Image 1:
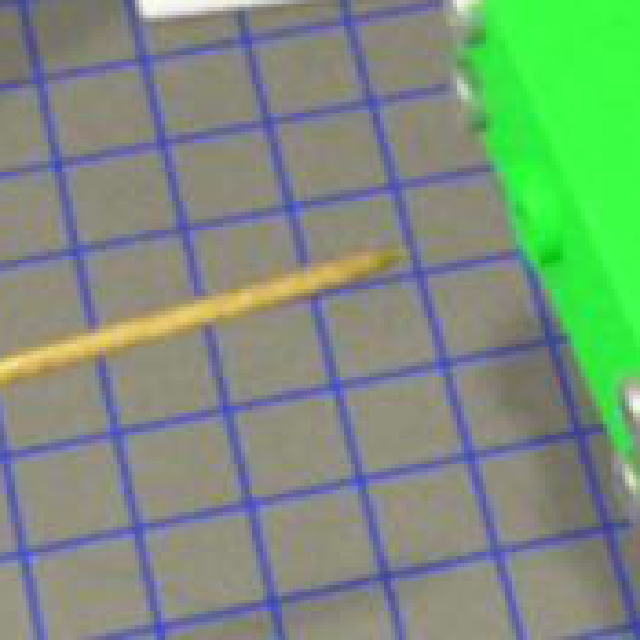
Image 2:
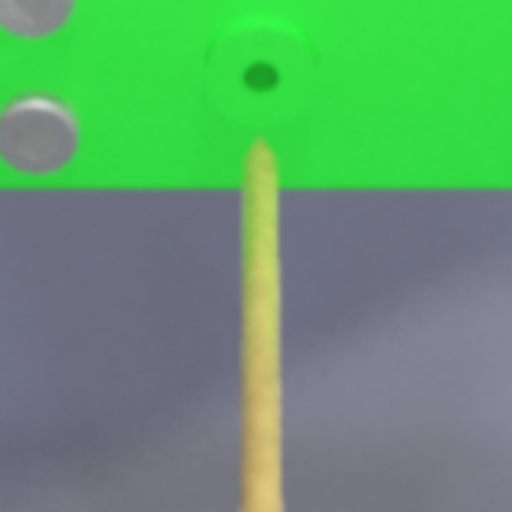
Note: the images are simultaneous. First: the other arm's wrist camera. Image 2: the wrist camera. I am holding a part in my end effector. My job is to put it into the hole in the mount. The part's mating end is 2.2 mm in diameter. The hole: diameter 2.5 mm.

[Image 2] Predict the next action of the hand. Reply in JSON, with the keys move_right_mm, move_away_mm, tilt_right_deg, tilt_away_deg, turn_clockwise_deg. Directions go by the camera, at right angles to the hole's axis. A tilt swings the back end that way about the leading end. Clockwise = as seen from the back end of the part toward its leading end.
{"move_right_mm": 0.1, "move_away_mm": 0.1, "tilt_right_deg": 0, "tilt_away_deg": 0, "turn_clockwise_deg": 0}

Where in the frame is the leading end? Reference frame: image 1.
(411, 249)

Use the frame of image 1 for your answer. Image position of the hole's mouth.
(521, 218)

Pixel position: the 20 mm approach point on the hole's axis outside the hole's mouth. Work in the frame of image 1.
(269, 293)

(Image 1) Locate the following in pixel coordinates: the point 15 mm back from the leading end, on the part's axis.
(220, 305)

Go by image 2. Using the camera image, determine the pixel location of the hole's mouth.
(261, 77)

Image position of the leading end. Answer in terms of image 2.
(259, 139)

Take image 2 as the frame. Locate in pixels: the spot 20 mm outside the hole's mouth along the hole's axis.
(261, 229)

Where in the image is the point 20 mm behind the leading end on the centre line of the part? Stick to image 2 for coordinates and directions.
(260, 304)

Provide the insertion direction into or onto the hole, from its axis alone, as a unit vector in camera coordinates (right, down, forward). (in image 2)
[0.00, -0.41, 0.91]

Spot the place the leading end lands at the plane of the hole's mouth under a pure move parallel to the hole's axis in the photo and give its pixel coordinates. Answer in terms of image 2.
(259, 76)

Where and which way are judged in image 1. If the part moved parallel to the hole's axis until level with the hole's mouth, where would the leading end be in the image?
(521, 217)
